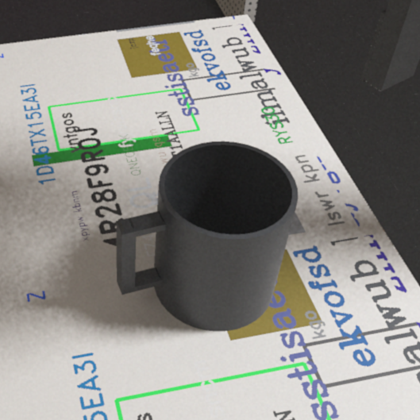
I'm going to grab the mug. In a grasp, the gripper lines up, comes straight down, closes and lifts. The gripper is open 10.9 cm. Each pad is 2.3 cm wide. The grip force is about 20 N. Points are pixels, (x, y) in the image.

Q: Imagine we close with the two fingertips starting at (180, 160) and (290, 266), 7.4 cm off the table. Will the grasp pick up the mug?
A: Yes
